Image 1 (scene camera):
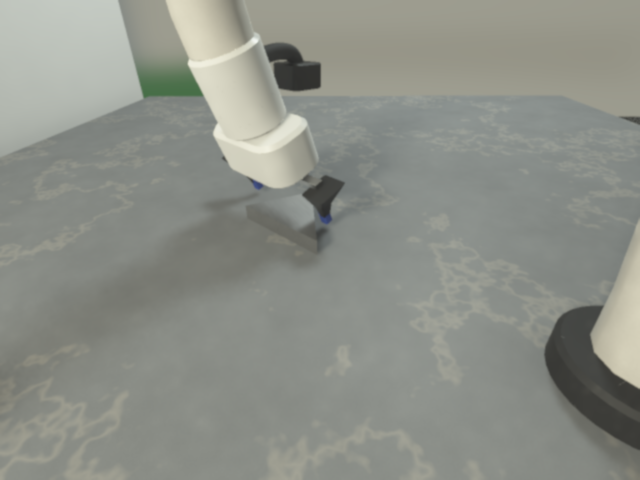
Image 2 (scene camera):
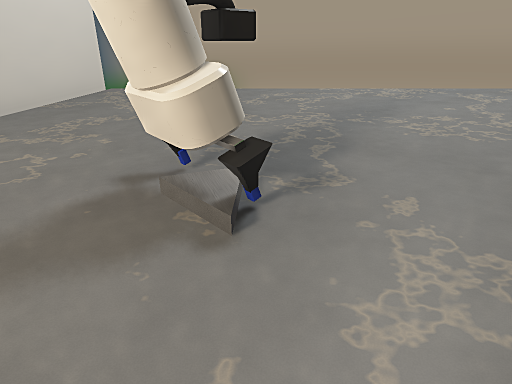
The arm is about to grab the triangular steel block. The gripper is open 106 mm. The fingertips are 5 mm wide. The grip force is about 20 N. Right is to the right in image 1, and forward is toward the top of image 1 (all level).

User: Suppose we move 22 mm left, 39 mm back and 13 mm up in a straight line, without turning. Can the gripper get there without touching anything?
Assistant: No
